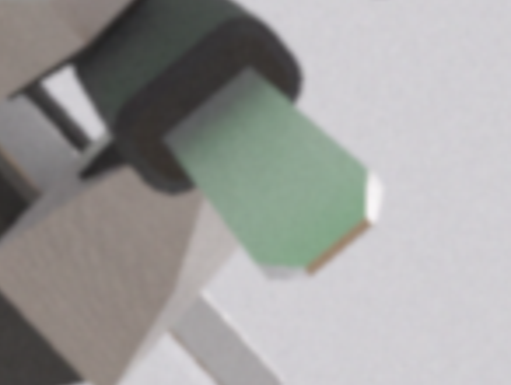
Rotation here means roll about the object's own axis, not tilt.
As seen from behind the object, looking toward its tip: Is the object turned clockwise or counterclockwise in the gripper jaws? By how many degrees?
2.3° counterclockwise
